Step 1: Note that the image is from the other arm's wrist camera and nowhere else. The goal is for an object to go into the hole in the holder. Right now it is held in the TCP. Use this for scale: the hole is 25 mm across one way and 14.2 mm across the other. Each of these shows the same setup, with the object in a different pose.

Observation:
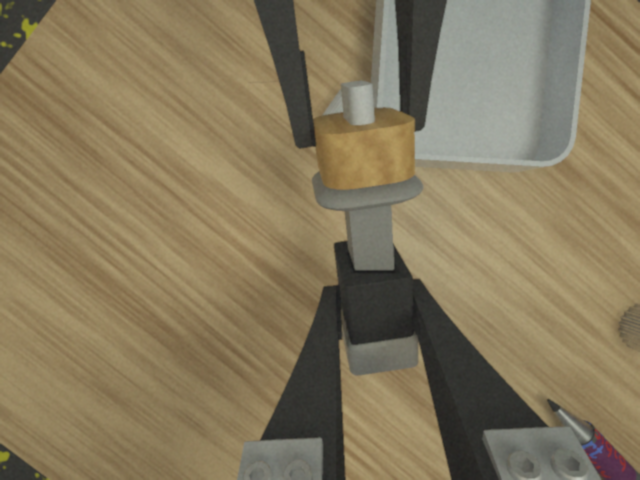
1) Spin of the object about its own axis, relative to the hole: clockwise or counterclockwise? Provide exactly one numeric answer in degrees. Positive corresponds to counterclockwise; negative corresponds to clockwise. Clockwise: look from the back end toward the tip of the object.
0

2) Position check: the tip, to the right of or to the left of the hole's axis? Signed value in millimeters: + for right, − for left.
0.0

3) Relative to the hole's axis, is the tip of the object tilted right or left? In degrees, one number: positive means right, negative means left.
0

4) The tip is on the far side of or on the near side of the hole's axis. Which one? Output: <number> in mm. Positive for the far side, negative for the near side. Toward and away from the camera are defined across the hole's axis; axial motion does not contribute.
0.0

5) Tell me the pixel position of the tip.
[368, 257]

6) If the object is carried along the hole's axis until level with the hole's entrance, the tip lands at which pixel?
[368, 257]

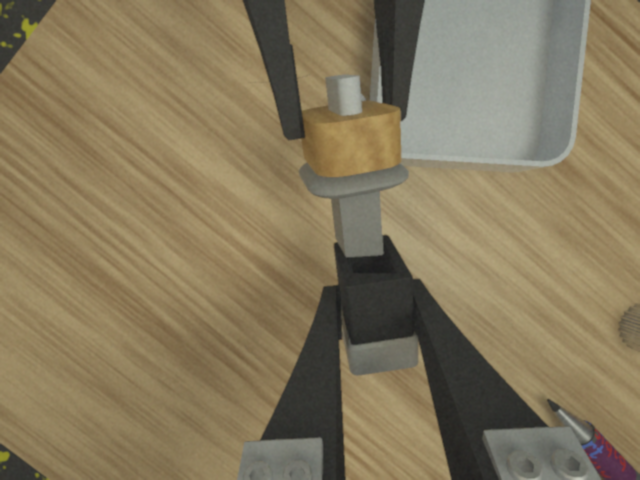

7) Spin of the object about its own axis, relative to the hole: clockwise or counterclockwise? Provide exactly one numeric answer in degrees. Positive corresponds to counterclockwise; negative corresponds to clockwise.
7

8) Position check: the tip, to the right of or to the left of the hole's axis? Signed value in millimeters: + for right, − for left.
-4.1

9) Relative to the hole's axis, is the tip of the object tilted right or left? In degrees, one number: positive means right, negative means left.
0

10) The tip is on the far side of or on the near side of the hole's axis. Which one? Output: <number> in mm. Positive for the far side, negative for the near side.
6.3

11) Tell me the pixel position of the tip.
[356, 245]

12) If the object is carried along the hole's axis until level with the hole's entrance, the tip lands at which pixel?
[357, 250]

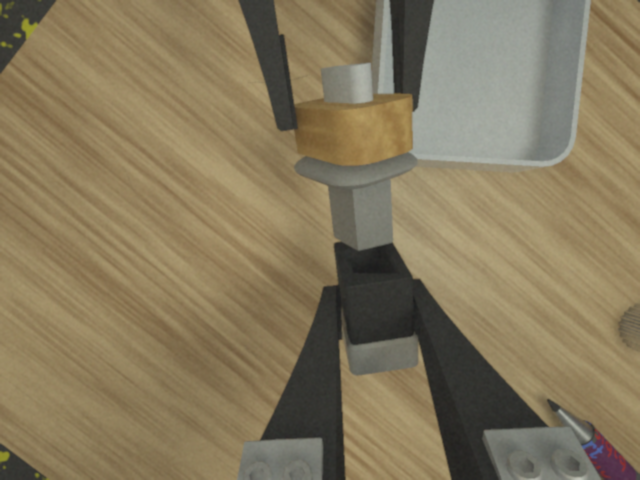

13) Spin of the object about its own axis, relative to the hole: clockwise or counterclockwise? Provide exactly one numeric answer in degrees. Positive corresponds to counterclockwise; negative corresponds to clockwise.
27

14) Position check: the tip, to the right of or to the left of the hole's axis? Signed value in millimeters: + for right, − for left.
-2.9

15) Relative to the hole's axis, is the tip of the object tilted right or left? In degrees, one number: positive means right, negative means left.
0

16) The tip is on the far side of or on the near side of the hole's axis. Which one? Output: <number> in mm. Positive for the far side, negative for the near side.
5.9

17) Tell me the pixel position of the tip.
[359, 238]

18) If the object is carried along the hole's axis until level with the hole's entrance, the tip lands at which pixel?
[360, 250]

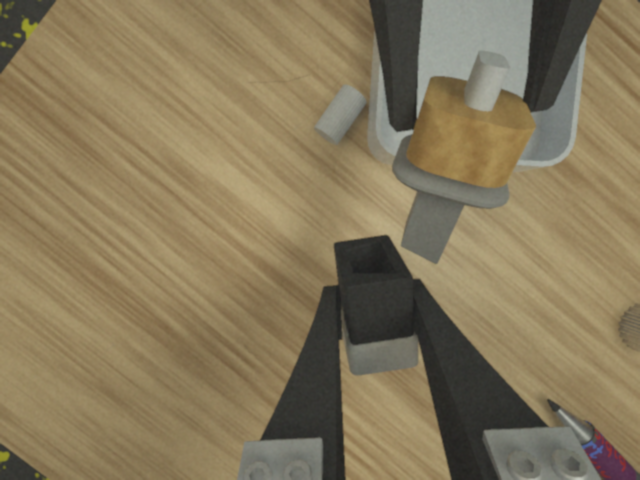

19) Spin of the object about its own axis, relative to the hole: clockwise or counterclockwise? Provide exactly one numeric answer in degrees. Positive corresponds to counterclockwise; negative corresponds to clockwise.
-22

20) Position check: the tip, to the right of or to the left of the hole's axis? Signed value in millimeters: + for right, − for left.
18.5

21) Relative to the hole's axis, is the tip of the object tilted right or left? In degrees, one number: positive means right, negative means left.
-17

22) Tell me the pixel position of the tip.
[420, 240]

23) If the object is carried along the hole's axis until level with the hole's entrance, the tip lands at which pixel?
[420, 255]

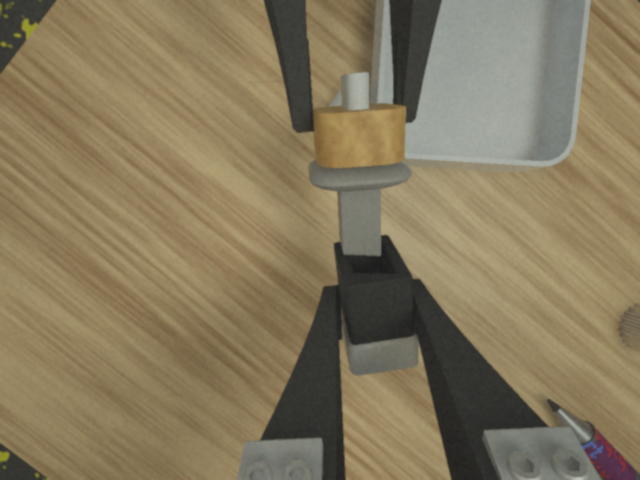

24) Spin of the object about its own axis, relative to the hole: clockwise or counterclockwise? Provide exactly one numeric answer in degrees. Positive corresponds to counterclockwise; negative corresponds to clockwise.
-1

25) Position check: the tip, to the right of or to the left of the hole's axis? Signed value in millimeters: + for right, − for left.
-3.6

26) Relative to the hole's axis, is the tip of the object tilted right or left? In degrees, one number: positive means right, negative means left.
-3

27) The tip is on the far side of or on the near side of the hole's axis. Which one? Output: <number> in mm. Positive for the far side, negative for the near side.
5.9

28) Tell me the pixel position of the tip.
[358, 245]

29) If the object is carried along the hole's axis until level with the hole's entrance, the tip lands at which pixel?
[358, 250]

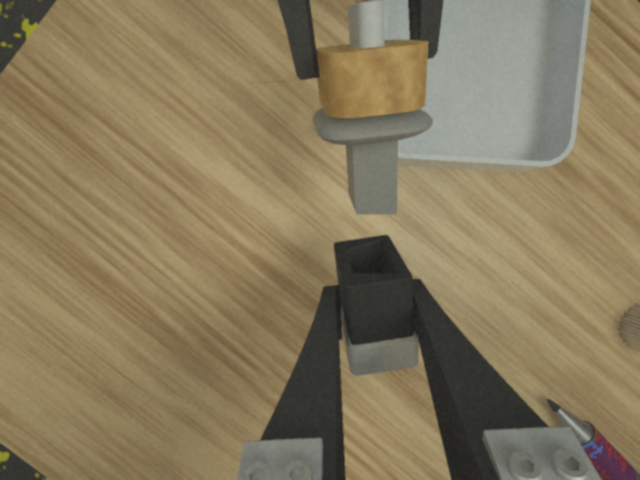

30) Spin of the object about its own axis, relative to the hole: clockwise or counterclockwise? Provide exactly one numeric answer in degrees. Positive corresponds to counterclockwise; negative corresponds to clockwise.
0

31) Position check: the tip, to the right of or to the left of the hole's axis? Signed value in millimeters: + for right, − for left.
1.9

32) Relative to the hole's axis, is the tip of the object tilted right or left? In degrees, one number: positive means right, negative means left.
-2

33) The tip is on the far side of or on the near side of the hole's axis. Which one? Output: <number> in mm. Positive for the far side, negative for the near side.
2.9

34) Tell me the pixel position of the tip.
[370, 203]

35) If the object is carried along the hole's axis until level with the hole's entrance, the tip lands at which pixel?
[373, 253]

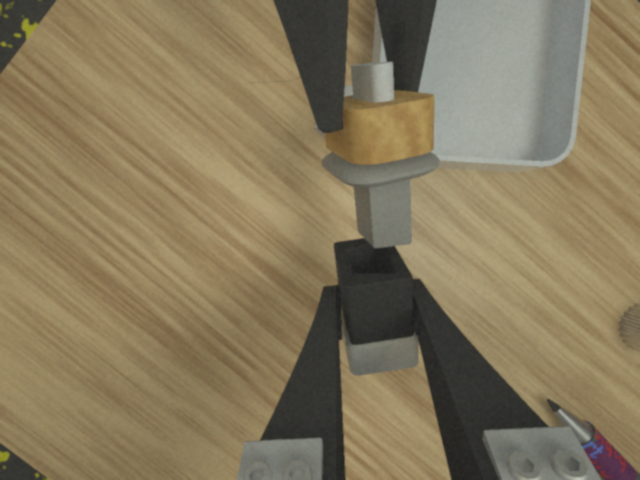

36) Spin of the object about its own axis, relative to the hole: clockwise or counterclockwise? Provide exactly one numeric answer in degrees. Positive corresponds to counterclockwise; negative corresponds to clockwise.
12

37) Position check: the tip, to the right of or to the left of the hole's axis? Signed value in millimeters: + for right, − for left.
5.1

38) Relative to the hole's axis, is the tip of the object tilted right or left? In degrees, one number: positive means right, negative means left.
0

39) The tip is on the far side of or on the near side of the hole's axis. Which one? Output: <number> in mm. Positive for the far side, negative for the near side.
7.6

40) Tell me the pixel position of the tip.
[381, 236]

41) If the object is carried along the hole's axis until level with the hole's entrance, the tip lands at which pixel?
[381, 247]

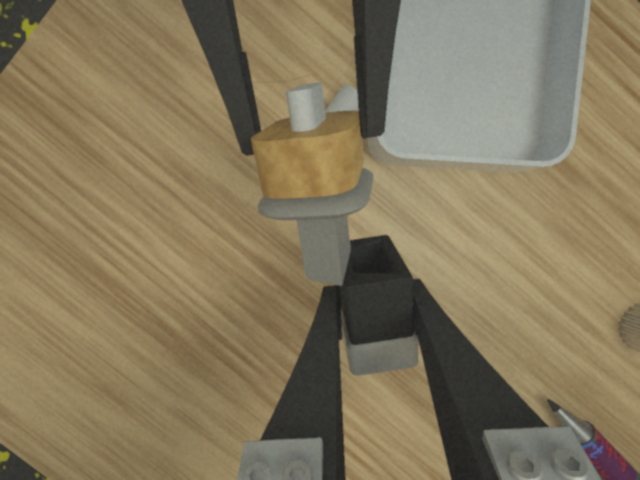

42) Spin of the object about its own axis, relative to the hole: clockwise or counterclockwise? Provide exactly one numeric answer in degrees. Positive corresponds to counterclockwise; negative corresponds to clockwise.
-15

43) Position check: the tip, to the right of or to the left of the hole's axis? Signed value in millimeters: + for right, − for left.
-14.6

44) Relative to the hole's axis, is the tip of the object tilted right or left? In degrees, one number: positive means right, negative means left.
0

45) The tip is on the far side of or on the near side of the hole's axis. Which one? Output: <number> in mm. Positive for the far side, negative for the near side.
-7.7

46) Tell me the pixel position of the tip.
[328, 268]

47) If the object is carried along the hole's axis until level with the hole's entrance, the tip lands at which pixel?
[329, 272]
